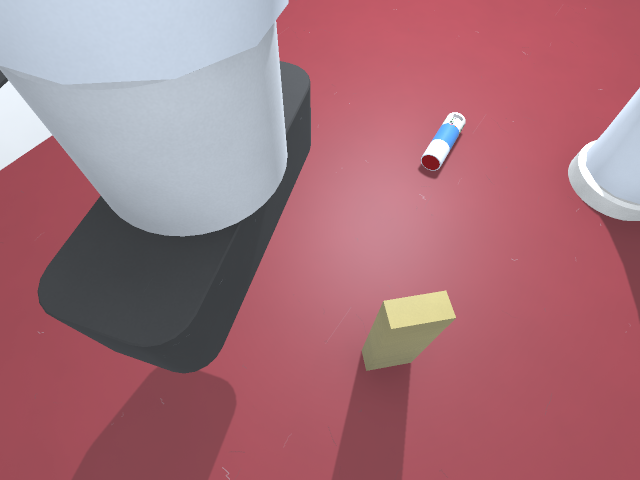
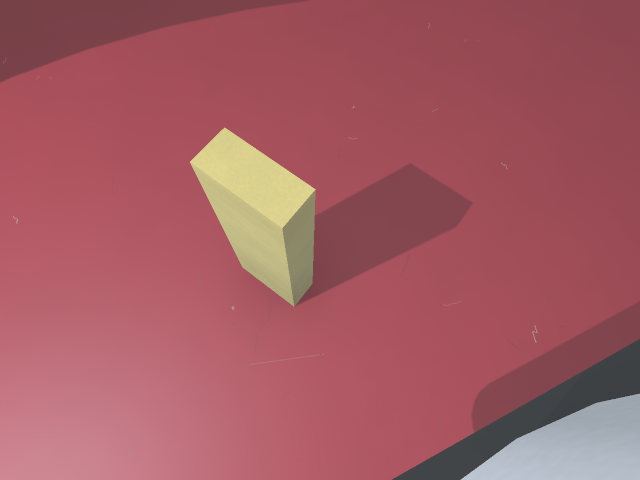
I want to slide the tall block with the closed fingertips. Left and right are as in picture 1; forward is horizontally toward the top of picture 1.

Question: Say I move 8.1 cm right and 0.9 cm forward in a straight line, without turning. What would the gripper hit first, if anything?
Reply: Nothing
